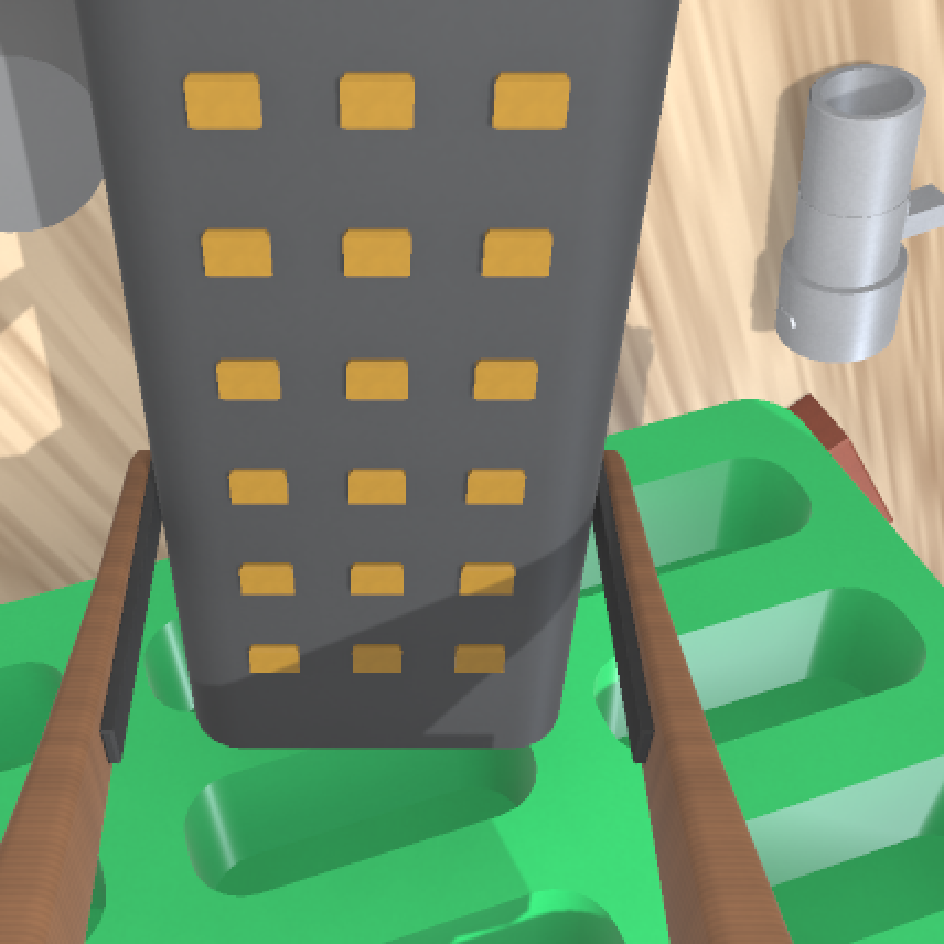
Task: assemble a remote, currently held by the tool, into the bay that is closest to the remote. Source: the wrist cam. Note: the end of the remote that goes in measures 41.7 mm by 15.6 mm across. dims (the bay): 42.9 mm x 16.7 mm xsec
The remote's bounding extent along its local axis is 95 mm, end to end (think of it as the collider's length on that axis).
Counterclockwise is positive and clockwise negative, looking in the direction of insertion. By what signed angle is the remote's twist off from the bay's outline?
-17°

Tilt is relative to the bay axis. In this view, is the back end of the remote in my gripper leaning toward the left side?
No

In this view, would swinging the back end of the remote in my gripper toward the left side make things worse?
No

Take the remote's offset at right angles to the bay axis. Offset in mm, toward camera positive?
-5.0 mm

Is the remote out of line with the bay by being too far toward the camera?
No

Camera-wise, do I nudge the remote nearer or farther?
nearer

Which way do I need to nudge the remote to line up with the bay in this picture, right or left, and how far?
Left, 3.5 mm

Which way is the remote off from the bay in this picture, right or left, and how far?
Right, 3.5 mm

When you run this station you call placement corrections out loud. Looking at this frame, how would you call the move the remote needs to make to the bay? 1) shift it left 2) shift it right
1
